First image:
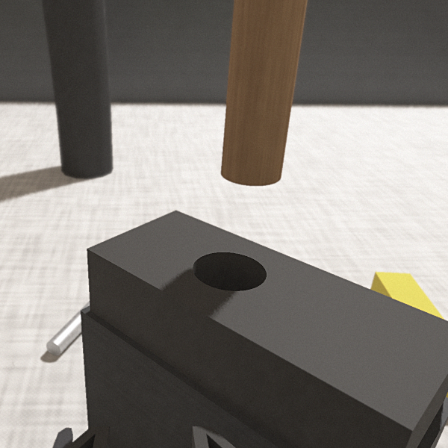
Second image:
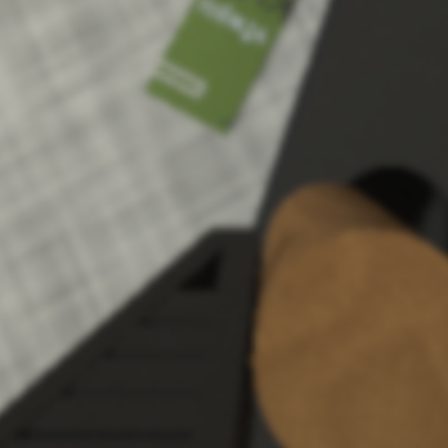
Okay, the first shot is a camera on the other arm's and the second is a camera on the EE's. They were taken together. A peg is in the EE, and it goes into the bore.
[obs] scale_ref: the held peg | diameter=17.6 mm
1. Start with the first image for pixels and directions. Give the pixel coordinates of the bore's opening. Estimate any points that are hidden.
x=229, y=270
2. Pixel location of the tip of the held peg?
x=250, y=174
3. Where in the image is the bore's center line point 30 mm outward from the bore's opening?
x=239, y=176
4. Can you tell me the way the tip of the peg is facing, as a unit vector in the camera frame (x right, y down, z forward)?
[0.00, 0.87, 0.50]
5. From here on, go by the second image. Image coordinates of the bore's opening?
x=391, y=234
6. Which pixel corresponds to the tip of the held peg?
x=325, y=246
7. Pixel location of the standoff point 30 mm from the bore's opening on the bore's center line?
x=402, y=249
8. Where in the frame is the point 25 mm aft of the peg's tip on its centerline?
x=332, y=261
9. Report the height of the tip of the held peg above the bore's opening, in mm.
27.0
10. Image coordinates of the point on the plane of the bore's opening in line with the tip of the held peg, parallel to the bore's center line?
x=324, y=233
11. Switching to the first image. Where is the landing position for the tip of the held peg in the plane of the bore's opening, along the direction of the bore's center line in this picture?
x=240, y=254
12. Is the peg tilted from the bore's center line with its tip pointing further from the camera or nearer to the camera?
Further
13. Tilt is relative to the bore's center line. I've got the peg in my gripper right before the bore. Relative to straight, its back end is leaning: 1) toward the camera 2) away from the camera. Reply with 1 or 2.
1
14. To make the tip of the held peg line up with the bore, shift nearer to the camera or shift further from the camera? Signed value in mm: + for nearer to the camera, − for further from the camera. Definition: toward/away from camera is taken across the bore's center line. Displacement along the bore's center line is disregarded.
10.8
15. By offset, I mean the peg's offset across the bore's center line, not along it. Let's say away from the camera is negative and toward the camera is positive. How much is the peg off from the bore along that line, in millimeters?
-10.8 mm
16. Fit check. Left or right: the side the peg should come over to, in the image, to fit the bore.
Left
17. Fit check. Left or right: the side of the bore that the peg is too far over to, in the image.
Right
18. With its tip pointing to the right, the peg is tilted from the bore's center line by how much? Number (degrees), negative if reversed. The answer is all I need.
1
